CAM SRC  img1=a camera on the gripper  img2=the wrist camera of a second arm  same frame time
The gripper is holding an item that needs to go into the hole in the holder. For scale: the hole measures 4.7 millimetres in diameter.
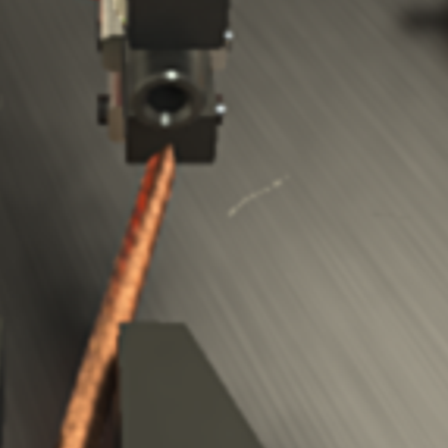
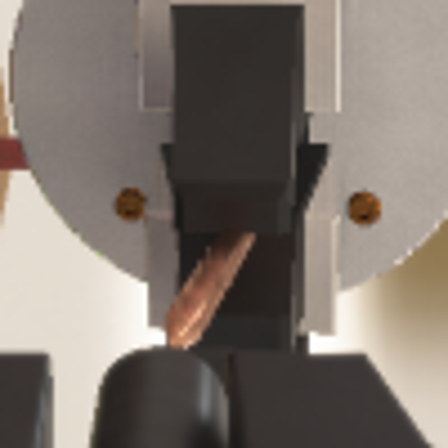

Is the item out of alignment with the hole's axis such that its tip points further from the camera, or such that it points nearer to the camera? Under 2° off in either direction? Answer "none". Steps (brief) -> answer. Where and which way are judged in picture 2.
Tip at [169, 346]
30 mm back along its center line: [231, 246]
If it were straight, that would be at [183, 174]
The difference has a component of 61.7 px further from the camera
At about 9.16 px/mm, that's 61.7 / 9.16 = 6.7 mm
Its tail end leans asin(6.7 / 30) = 13° that way, so its tip points nearer to the camera
=> nearer
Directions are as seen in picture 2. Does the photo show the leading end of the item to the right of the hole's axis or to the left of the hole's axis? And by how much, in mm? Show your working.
Tip at [169, 346], hole at [161, 399]
Gap along the axis ≈ 6.9 mm
Pushed straight in, it lands at [165, 403]
Its miss has a component of 3.7 px to the right
Scale that way ≈ 14.36 px/mm
Offset = 3.7 / 14.36 = 0.3 mm
=> 0.3 mm right
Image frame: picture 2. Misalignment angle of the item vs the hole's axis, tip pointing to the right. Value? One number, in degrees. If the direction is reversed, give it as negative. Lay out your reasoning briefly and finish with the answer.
Tip at [169, 346]
30 mm back along its center line: [231, 246]
If it were straight, that would be at [183, 174]
The difference has a component of 53.3 px to the right
At about 10.02 px/mm, that's 53.3 / 10.02 = 5.3 mm
Its tail end leans asin(5.3 / 30) = 10° that way, so its tip points to the left
=> -10
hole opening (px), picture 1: [167, 104]
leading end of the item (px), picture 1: [168, 145]
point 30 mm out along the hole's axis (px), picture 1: [187, 325]
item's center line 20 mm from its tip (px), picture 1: [131, 266]
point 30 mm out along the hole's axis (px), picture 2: [178, 203]
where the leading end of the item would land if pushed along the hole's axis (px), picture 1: [165, 102]
